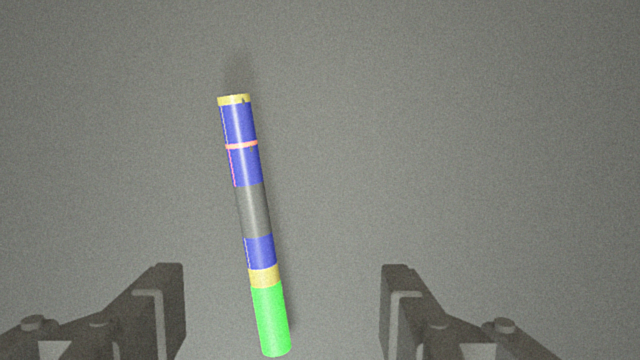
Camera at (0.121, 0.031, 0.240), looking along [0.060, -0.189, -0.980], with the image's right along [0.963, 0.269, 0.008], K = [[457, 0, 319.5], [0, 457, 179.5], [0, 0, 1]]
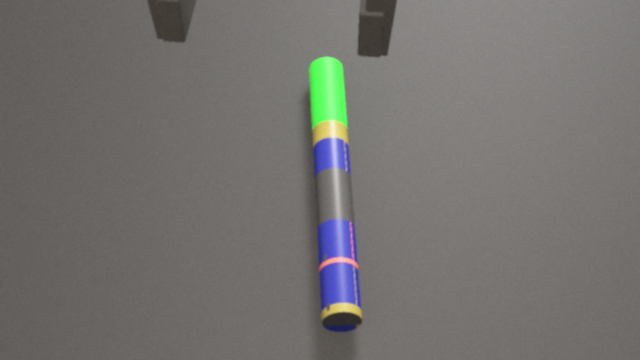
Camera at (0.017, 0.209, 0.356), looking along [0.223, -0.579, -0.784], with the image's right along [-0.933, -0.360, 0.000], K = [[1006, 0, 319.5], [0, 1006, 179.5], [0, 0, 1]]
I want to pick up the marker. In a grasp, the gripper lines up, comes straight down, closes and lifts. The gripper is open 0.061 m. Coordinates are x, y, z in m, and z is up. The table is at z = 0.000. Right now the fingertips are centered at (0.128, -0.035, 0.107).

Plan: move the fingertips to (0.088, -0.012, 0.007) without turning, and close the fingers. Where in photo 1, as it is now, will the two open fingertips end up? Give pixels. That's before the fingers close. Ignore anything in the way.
(173, 151) and (292, 153)

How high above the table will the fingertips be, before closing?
0.007 m

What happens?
It's held firmly, and lifts cleanly.
